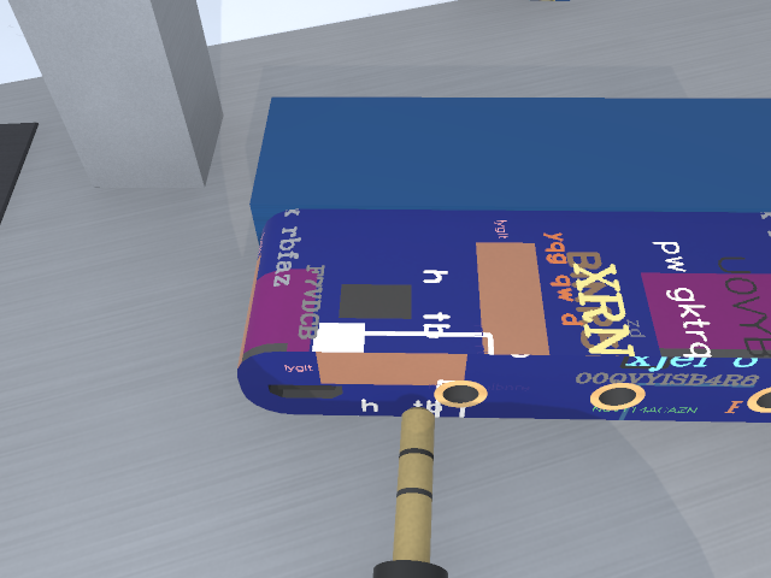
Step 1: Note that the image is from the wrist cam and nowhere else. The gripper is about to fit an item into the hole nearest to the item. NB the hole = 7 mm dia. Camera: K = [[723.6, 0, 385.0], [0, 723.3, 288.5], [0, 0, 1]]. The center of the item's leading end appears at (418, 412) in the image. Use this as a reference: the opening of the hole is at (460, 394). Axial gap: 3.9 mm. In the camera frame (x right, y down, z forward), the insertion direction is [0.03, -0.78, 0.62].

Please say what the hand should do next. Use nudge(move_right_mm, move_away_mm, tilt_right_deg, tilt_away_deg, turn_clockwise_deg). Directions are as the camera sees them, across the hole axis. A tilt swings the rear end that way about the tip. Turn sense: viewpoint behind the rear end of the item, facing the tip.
nudge(8.2, -0.1, 2, 0, 0)
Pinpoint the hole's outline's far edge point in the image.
(460, 403)
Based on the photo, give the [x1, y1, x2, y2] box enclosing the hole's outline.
[442, 384, 478, 403]
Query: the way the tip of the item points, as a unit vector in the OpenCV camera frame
[0.07, -0.78, 0.62]
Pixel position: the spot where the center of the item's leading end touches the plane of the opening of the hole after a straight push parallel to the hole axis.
(418, 394)
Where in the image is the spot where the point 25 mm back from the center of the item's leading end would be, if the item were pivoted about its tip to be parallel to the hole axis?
(418, 542)
